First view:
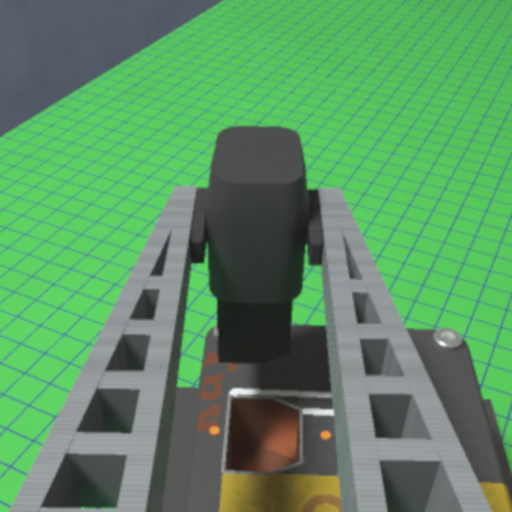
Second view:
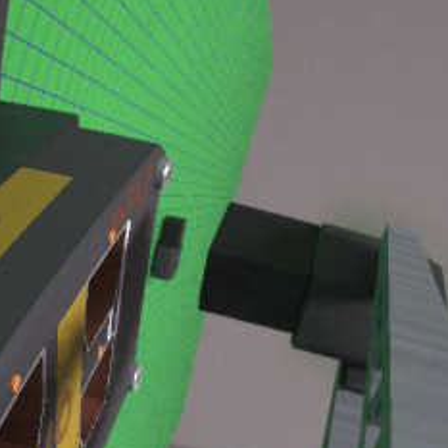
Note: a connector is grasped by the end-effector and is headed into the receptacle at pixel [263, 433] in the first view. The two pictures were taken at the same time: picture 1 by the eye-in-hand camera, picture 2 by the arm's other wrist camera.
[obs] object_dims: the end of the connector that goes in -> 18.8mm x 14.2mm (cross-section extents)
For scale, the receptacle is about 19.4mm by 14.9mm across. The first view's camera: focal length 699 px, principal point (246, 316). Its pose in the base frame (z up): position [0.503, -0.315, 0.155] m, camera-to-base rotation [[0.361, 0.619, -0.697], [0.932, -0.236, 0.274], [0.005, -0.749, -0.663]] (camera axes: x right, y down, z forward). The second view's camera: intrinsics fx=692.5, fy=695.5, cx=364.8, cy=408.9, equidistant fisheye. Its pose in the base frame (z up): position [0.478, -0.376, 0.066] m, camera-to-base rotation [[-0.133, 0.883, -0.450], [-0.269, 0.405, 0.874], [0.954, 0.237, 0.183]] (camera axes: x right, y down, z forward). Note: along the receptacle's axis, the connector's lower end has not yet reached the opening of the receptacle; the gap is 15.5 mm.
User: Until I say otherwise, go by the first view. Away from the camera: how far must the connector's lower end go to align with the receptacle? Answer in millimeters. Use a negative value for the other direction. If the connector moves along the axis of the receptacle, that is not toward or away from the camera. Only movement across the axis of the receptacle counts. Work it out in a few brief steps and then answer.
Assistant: The first view: tip at (254, 332), receptacle at (263, 433)
The second view: tip at (212, 257), receptacle at (104, 290)
Let g be the gap along the axis, d the offset away from the first view's camera, and s the offset to the right in the first view
s ≈ -2.4 mm
In the first view it looks 20.7 mm out along the axis: 0.63 g + 0.78 d + 0.01 s = 20.7
In the second view it looks 17.3 mm out along the axis: 0.98 g + 0.18 d + 0.13 s = 17.3
Solving: g = 15.4 mm, d = 14.2 mm
Final answer: -14.2
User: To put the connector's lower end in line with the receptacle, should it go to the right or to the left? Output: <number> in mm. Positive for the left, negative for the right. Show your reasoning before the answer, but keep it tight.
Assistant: Tip at (254, 332), receptacle at (263, 433)
Gap along the axis ≈ 15.5 mm
Pushed straight in, it lands at (253, 383)
Its miss has a component of 11.3 px to the left
Scale that way ≈ 4.63 px/mm
Offset = 11.3 / 4.63 = 2.4 mm
Final answer: -2.4
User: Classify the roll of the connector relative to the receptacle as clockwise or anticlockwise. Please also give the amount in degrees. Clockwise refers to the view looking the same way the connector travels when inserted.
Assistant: 2° anticlockwise
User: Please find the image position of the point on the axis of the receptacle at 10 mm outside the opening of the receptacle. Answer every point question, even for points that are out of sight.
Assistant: (264, 401)
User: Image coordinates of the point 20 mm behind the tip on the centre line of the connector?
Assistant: (256, 255)
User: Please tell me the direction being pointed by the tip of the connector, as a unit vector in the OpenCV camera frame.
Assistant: [-0.01, 0.75, 0.66]
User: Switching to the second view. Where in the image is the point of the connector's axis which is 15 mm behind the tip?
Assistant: (292, 278)
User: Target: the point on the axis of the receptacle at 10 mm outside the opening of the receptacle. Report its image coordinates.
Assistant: (160, 304)
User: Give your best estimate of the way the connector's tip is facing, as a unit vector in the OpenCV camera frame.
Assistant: [-0.95, -0.24, -0.19]
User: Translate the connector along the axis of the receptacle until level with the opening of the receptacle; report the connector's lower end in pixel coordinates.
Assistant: (130, 238)
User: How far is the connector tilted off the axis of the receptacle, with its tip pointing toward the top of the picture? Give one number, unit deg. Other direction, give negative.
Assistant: 0
